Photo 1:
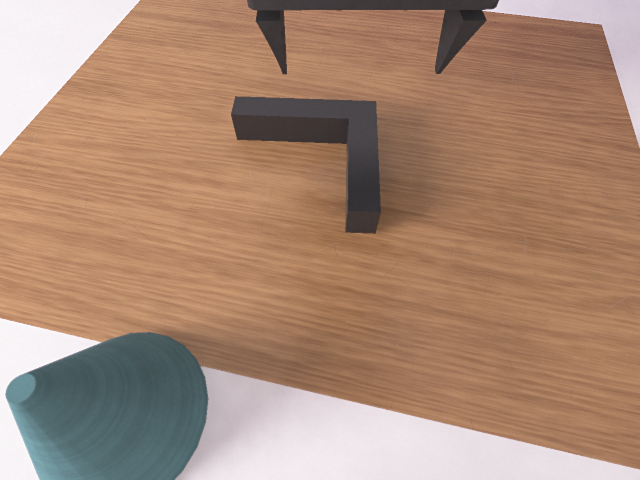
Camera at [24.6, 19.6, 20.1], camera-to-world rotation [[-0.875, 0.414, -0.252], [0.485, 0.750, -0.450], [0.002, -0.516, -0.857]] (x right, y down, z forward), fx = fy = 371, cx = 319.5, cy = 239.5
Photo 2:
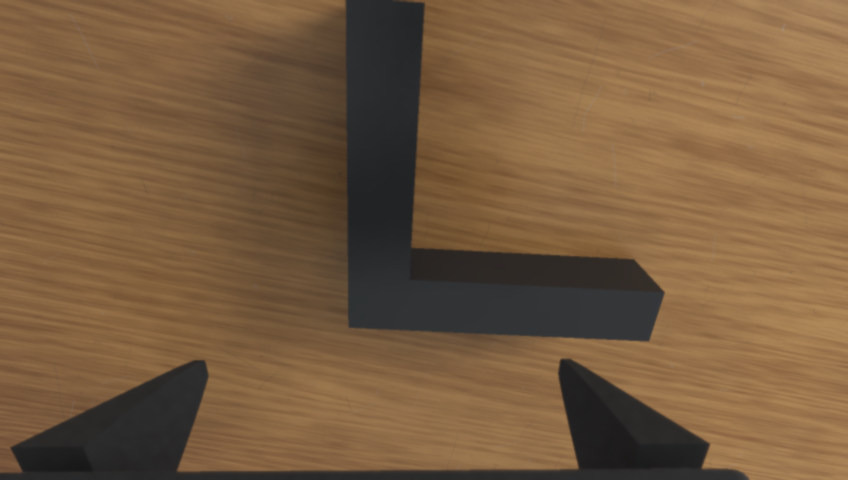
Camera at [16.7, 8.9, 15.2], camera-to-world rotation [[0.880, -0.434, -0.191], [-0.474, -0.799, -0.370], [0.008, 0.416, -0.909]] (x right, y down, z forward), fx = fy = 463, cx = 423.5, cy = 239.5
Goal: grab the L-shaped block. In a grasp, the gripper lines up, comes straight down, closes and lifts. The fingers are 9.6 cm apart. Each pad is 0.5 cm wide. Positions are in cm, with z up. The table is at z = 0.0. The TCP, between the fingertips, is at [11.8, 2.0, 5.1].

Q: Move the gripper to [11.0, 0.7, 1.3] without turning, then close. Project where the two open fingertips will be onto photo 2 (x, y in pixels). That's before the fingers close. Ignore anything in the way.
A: [256, 330] and [522, 329]

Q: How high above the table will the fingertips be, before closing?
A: 1.3 cm

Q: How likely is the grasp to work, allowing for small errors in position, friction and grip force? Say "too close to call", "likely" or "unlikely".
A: unlikely

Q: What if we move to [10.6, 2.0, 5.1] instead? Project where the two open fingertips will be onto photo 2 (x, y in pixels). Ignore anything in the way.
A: [174, 383] and [520, 382]

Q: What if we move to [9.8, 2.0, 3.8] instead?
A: [173, 363] and [486, 362]
